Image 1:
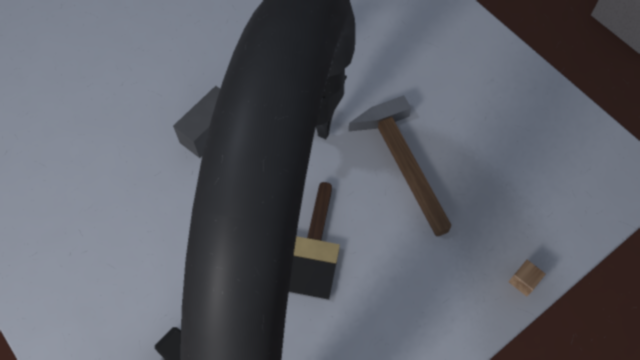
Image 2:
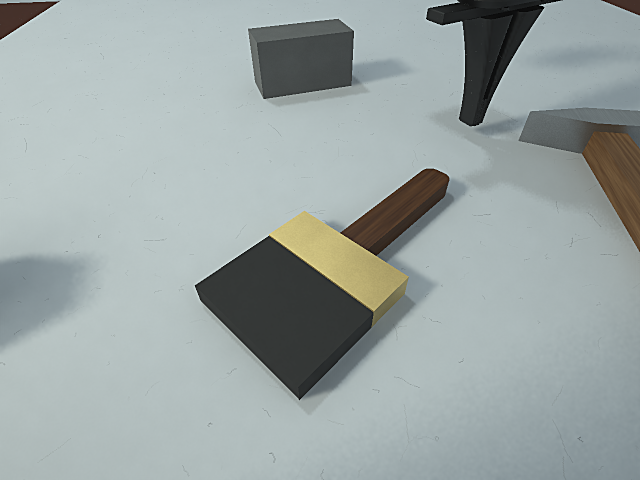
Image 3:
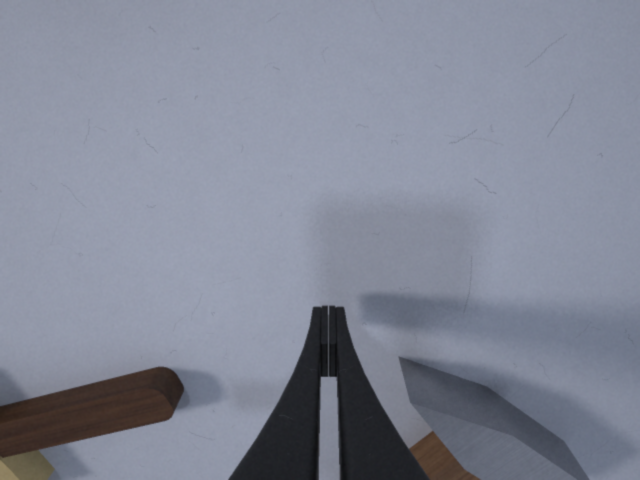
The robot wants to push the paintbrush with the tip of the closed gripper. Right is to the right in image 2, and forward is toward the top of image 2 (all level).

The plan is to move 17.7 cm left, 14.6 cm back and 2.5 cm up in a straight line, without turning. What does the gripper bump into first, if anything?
Nothing
